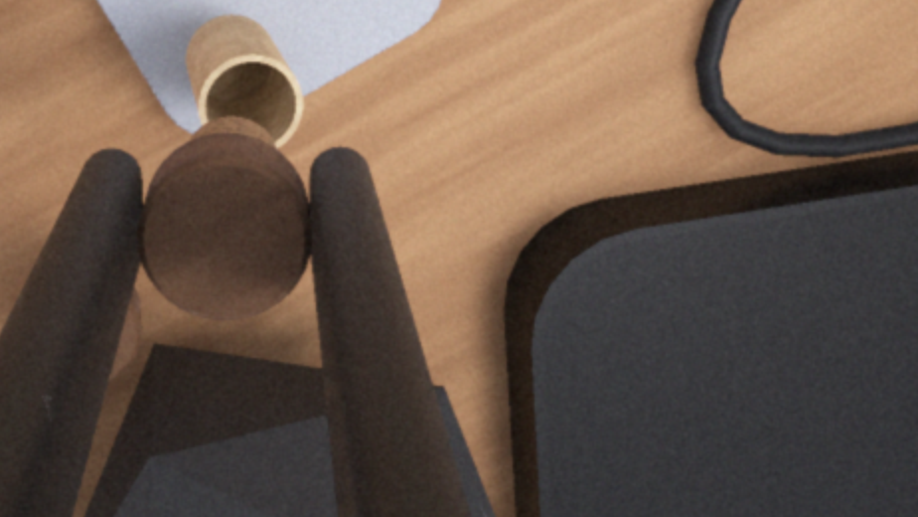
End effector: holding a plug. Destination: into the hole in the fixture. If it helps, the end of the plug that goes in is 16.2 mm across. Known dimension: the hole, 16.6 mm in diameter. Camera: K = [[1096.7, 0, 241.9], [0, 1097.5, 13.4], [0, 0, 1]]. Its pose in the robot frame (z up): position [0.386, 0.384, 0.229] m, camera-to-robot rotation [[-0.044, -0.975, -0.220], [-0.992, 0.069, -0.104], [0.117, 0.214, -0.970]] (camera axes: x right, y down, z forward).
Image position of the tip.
(231, 163)
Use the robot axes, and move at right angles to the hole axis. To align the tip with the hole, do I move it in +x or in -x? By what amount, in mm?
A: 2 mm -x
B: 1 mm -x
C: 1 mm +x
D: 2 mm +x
C
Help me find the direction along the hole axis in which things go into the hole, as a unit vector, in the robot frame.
[0.00, 0.00, -1.00]
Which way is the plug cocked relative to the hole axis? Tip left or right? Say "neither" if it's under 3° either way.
Right
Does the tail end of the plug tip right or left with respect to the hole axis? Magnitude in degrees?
6.8° left
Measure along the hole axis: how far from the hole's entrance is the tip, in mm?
26 mm
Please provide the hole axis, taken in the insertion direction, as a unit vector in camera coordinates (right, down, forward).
[-0.12, -0.21, 0.97]
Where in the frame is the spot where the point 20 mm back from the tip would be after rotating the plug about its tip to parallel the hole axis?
(246, 213)
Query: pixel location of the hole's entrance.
(251, 106)
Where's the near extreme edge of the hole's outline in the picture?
(236, 64)
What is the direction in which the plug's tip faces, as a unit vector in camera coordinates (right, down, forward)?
[0.02, -0.19, 0.98]
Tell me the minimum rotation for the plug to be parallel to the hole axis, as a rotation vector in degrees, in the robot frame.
[8, -2, 0]
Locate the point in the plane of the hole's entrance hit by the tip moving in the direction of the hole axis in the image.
(215, 113)
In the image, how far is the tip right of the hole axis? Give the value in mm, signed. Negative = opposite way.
-6
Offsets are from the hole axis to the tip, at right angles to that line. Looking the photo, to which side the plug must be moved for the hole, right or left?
Right
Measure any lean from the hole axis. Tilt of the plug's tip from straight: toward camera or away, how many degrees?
Away, 4.2°
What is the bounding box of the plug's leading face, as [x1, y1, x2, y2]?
[183, 116, 279, 209]
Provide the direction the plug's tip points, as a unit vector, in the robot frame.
[-0.04, -0.13, -0.99]
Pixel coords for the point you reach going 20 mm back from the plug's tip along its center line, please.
(227, 209)
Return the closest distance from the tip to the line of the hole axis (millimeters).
6
